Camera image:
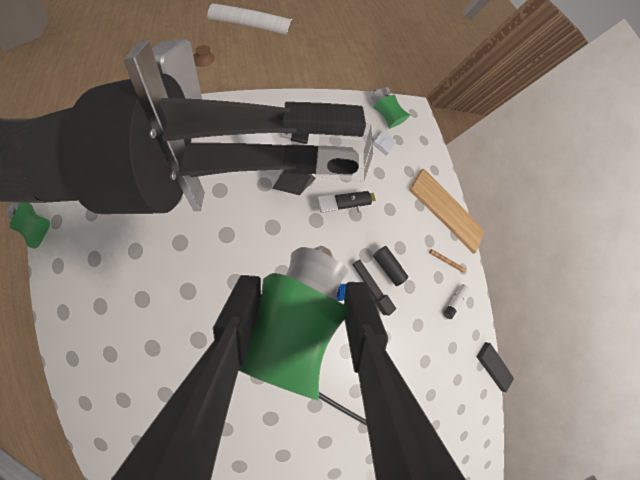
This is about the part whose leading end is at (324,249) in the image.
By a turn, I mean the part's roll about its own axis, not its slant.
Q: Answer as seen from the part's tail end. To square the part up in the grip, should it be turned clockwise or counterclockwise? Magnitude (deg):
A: counterclockwise, 23°
